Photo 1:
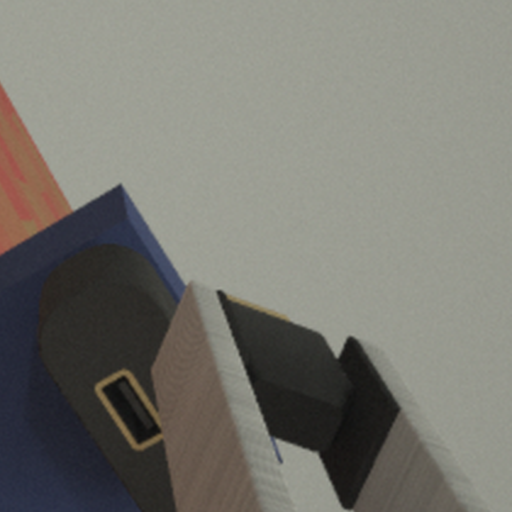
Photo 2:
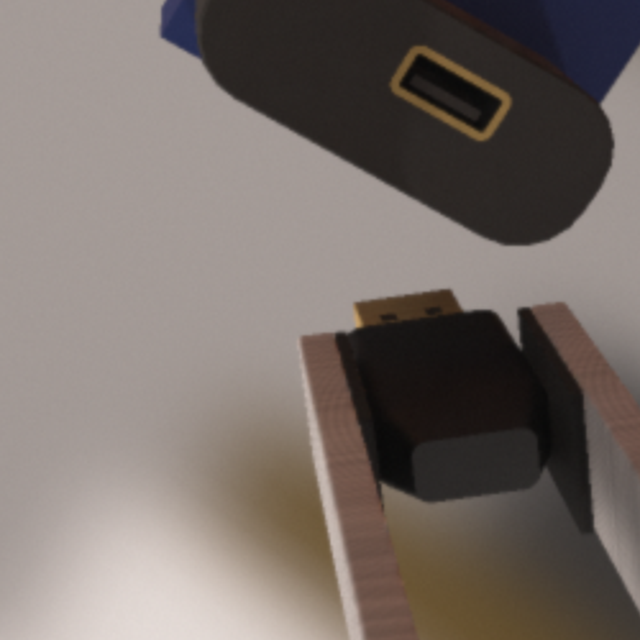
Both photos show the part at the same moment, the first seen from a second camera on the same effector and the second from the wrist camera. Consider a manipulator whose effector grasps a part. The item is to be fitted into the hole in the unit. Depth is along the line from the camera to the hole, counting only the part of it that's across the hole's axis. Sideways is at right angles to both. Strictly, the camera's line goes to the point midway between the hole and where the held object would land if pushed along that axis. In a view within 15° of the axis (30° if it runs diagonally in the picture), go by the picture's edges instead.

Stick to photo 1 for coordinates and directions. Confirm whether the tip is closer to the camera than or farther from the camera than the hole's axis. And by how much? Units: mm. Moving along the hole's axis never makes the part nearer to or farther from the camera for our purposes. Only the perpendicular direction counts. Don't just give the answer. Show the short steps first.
Photo 1: tip at [247, 315], hole at [131, 410]
Photo 2: tip at [403, 311], hole at [450, 93]
Let g be the gap along the axis, d the offset away from photo 1's camera, and s the offset to the right in photo 1
s ≈ 21.9 mm
In photo 1 it looks -12.1 mm out along the axis: 0.47 g + 0.88 d - 0.11 s = -12.1
In photo 2 it looks 17.2 mm out along the axis: 0.3 g - 0.95 d + 0.06 s = 17.2
Solving: g = 6.7 mm, d = -14.6 mm
So: closer, 14.6 mm

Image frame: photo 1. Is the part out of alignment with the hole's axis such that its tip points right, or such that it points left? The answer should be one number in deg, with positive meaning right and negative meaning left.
0

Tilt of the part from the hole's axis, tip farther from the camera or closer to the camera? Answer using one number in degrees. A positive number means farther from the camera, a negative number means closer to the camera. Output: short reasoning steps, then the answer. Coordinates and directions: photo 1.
Tip at [247, 315]
30 mm back along its center line: [281, 396]
If it were straight, that would be at [285, 406]
The difference has a component of 10.7 px closer to the camera
At about 7.02 px/mm, that's 10.7 / 7.02 = 1.5 mm
Its back end leans asin(1.5 / 30) = 3° that way, so its tip points farther from the camera
So: 3

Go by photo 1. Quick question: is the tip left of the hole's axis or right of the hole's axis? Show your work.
Tip at [247, 315], hole at [131, 410]
Gap along the axis ≈ 6.7 mm
Pushed straight in, it lands at [240, 299]
Its miss has a component of 133.1 px right
Scale that way ≈ 6.08 px/mm
Offset = 133.1 / 6.08 = 21.9 mm
So: right

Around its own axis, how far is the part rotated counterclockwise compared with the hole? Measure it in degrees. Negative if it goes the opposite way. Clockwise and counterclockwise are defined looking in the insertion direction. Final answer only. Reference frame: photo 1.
38

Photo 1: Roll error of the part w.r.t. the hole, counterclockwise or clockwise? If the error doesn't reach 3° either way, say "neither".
counterclockwise

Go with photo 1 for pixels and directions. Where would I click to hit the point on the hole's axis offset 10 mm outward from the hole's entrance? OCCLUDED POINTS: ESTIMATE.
[135, 440]

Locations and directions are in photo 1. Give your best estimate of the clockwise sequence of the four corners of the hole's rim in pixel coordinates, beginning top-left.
[100, 388], [125, 374], [163, 432], [138, 445]

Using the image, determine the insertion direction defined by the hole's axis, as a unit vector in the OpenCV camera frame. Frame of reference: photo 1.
[0.01, -0.22, 0.97]

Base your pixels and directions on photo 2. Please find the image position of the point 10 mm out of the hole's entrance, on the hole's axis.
[467, 113]

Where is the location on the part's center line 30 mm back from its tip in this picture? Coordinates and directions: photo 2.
[461, 435]

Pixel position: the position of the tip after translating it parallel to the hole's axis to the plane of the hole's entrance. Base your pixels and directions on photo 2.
[395, 290]

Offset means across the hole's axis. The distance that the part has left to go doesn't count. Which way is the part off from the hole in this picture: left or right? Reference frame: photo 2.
left

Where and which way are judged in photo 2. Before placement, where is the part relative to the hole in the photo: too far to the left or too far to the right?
It's too far to the left.
